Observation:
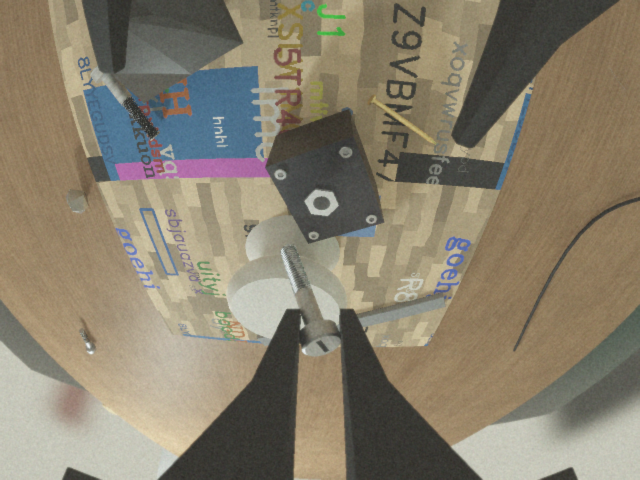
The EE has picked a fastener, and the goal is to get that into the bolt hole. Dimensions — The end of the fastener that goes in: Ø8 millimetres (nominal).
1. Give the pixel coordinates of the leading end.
(288, 249)
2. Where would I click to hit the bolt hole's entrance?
(321, 203)
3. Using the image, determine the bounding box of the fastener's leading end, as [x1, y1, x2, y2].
[280, 243, 296, 255]
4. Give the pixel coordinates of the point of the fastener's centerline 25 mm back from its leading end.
(302, 289)
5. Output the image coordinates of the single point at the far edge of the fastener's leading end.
(288, 255)
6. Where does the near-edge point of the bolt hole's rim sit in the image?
(322, 196)
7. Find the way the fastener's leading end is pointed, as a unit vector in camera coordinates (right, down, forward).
[-0.30, -0.63, 0.71]
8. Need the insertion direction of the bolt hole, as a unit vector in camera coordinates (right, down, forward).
[0.02, -0.67, 0.74]
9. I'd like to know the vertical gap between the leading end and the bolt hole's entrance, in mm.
16.7
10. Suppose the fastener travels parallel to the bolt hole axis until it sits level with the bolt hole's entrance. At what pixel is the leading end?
(291, 226)
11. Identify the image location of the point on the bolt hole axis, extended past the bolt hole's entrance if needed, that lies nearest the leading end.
(320, 225)
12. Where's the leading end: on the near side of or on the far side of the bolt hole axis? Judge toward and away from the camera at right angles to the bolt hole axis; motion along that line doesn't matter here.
Far side
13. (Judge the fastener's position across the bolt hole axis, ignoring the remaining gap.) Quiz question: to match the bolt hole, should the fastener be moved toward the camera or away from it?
Toward it
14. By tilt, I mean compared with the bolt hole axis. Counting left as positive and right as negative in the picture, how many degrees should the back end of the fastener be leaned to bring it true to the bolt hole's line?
19°
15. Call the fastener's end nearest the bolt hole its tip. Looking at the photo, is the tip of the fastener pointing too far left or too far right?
It's pointing too far left.
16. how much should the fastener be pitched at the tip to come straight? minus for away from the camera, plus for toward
+3°
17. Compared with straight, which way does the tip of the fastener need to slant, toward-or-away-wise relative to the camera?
Toward the camera
